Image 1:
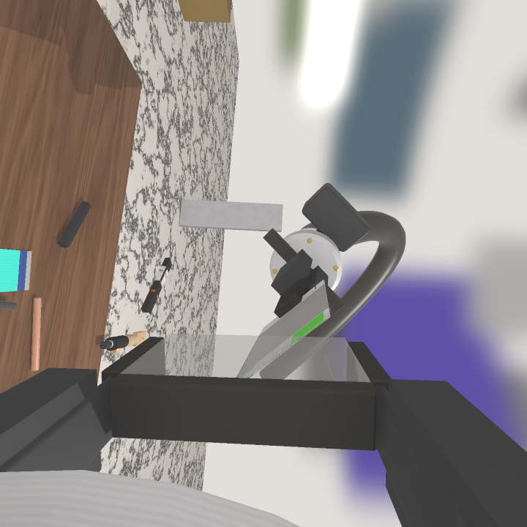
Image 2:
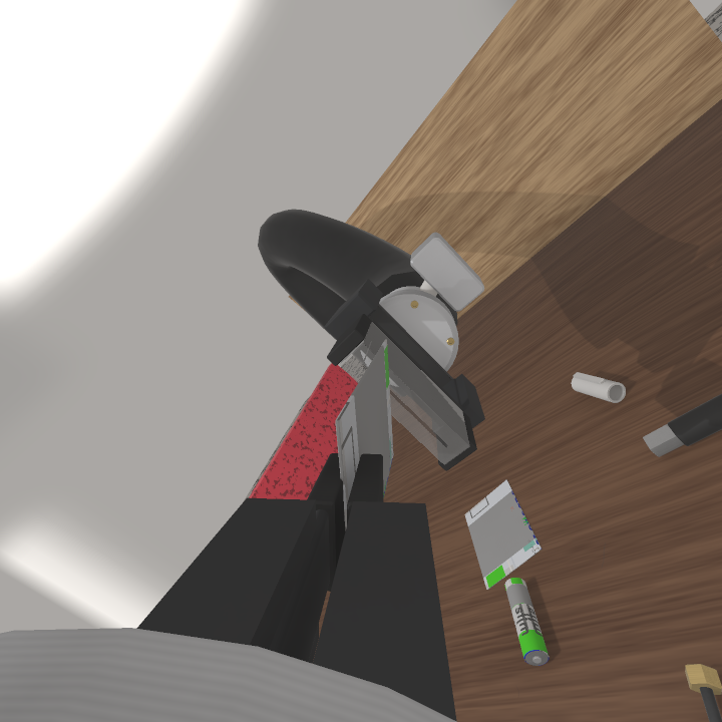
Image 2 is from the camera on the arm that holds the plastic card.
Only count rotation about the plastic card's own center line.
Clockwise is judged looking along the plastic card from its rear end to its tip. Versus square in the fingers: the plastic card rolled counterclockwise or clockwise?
Counterclockwise
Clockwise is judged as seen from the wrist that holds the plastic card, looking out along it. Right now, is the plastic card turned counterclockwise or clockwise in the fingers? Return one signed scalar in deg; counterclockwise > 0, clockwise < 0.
3
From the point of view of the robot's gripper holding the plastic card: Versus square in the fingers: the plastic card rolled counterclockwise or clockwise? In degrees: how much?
3° counterclockwise
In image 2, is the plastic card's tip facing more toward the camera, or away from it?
Away
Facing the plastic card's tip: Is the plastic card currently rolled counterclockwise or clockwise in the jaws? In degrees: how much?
3° clockwise
